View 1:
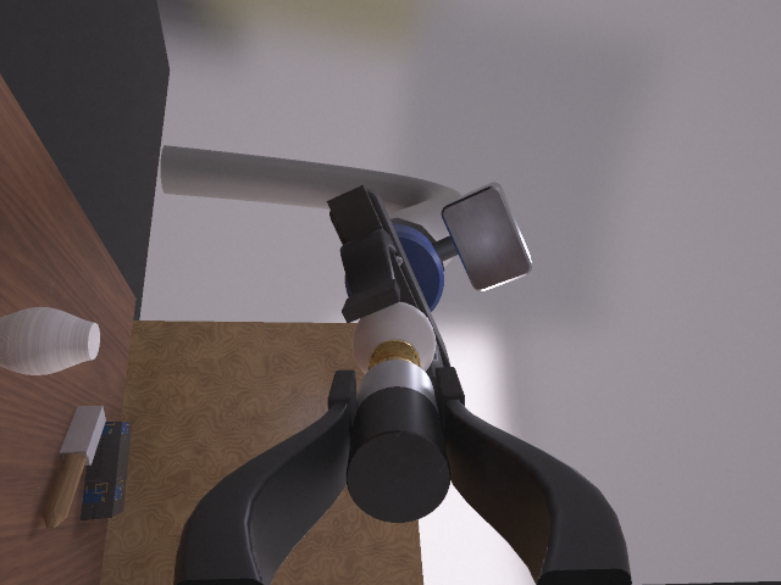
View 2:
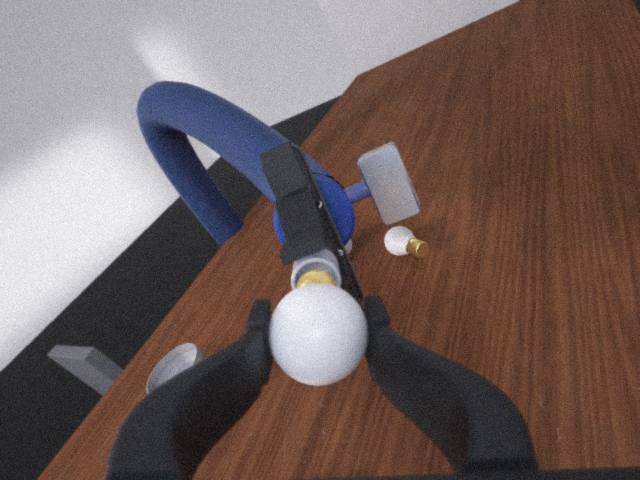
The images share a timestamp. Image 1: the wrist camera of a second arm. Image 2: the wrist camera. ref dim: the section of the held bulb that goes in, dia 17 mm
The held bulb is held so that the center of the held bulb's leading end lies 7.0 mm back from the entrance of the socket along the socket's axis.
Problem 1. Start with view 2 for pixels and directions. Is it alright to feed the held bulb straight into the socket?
Yes. It's lined up and straight, so slide it straight in.

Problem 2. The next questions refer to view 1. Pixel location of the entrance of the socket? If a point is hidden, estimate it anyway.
[395, 394]

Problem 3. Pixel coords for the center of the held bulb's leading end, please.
[395, 384]

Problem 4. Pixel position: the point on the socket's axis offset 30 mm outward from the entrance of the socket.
[394, 356]

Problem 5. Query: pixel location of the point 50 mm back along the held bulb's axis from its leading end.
[393, 331]

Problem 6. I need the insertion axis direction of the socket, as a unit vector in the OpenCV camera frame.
[0.00, 0.23, -0.97]

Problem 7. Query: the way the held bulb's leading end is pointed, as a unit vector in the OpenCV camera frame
[0.00, 0.23, -0.97]

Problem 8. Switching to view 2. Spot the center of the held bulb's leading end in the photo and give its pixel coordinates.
[316, 288]

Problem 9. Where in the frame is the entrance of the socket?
[316, 282]

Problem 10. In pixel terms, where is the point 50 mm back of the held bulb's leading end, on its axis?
[319, 357]

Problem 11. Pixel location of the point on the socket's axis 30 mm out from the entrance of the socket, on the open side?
[317, 313]

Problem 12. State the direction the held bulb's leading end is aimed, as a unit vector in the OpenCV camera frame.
[-0.03, -0.26, 0.97]

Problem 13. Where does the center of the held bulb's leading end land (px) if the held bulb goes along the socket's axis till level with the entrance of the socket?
[316, 282]

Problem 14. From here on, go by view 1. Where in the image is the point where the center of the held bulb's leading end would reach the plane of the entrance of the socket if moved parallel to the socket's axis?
[395, 394]
